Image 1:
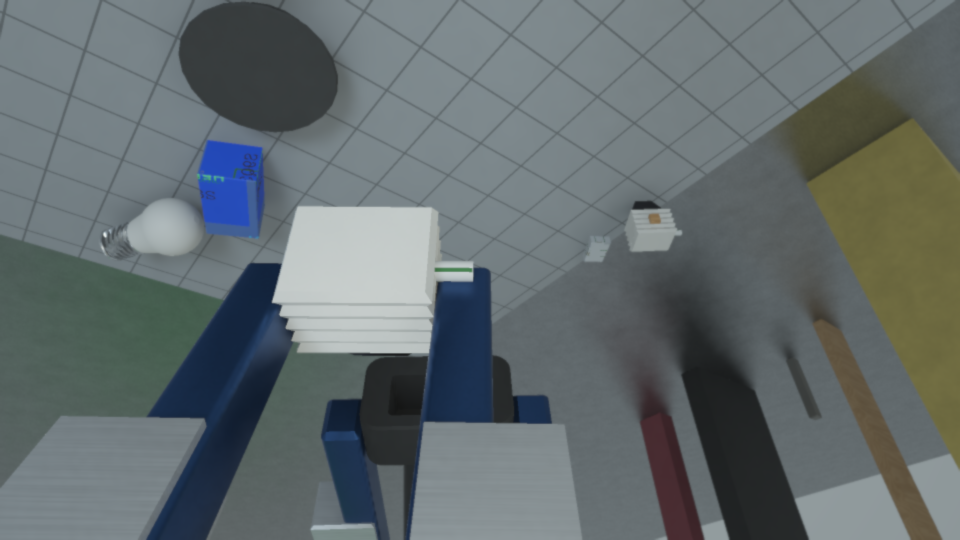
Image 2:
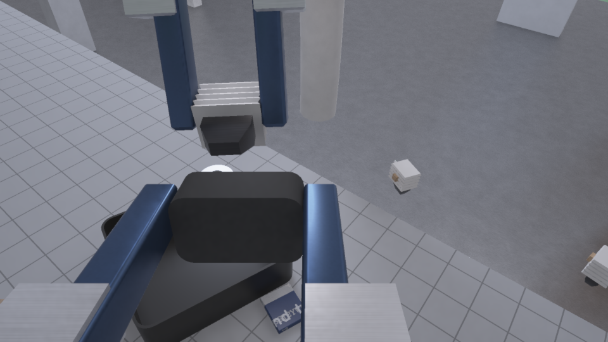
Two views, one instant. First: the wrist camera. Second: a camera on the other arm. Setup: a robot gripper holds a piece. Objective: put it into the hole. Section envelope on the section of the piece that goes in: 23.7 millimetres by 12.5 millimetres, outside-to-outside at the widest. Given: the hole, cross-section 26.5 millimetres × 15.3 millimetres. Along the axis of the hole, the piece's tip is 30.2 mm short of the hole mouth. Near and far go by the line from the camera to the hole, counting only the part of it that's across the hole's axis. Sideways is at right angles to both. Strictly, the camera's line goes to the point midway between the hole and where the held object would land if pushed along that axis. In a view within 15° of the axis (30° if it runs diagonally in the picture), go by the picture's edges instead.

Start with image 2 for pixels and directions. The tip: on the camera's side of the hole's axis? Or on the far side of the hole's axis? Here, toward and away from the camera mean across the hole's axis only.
Camera's side

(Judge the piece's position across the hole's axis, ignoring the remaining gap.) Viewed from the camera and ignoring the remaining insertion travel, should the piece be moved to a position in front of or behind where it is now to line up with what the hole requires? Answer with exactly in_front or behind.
behind

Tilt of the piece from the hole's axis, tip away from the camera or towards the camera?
Away

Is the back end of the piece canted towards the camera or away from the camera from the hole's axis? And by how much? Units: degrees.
Towards, 11°

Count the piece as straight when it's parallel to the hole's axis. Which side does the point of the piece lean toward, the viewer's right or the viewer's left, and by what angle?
The viewer's right, 6°

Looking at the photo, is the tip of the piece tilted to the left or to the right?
To the right.

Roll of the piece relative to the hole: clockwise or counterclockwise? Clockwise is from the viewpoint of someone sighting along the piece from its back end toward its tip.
Clockwise

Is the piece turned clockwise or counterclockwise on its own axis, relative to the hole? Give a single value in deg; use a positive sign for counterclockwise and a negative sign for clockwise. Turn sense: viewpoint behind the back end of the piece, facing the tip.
-2

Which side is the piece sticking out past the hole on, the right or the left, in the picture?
left

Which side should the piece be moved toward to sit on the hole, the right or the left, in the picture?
right
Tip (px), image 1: [383, 343]
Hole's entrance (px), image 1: [433, 393]
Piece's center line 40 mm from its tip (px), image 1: [358, 248]
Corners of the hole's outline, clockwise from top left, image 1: [391, 375], [475, 373], [477, 413], [387, 415]
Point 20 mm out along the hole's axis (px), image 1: [430, 349]
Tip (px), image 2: [224, 149]
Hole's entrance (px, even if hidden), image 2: [242, 197]
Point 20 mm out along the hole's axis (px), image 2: [248, 173]
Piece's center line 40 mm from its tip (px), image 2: [235, 102]
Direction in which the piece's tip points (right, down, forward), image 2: [0.02, 0.66, -0.75]
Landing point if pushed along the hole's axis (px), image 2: [209, 182]
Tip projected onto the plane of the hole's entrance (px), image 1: [392, 413]

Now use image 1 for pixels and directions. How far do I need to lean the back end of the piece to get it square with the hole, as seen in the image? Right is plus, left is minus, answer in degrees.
3°

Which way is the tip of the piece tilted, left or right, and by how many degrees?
Right, 3 degrees
